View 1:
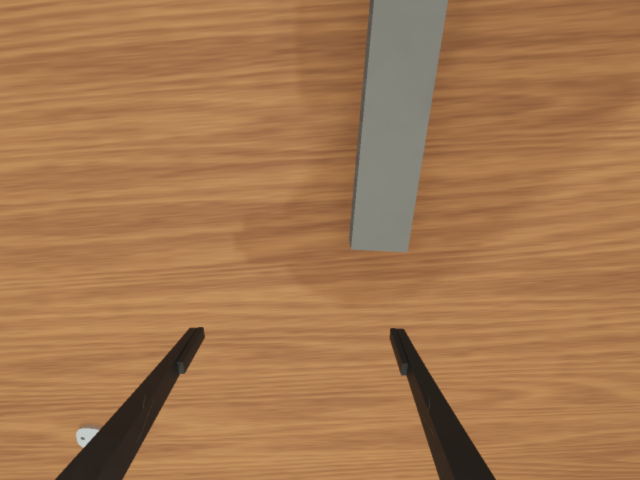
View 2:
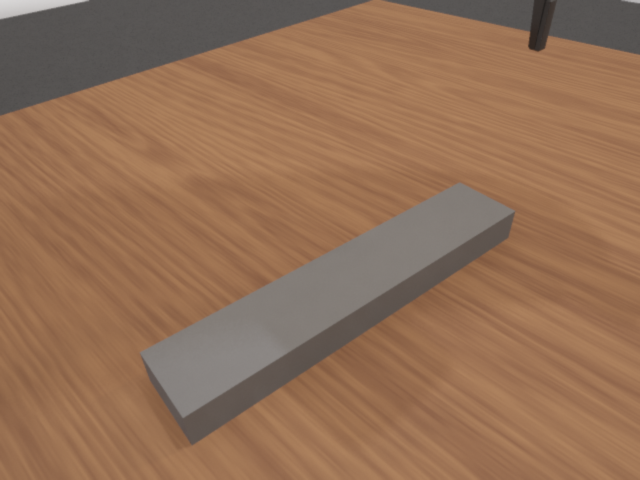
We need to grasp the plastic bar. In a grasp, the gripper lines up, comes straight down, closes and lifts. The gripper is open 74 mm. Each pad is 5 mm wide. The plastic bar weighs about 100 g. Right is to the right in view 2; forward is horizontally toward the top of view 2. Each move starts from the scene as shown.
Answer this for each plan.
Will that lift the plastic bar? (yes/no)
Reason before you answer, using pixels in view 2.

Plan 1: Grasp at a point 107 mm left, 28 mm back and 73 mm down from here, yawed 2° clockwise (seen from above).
Open fingertips: (298, 229) and (415, 316)
Their height above the table: 21 mm
Way in: clear.
Between the pads: nothing. They close 4 mm short of it.
Answer: no

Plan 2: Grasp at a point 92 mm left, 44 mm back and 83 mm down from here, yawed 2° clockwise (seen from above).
Open fingertips: (330, 267) and (459, 367)
Their height above the table: 11 mm
Way in: a finger hits the plastic bar at (324, 257).
Answer: no

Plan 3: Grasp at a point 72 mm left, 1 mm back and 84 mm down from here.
Open fingertips: (365, 214) and (484, 286)
Their height above the table: 10 mm
Way in: clear.
The fingers overlap it by 7 mm from their tips.
Width at the pads: 35 mm
Once gripped, the pads press on it head-on.
Weight: about 100 g
Center of mass: (354, 285), 41 mm horizontally from the middle of where it's gripped
The pads can hold that.
Answer: yes

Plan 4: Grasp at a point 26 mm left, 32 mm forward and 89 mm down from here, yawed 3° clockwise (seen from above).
Open fingertips: (443, 185) and (558, 247)
Their height above the table: 5 mm
Way in: clear.
Between the pads: nothing. They close 4 mm to the side of it.
Answer: no
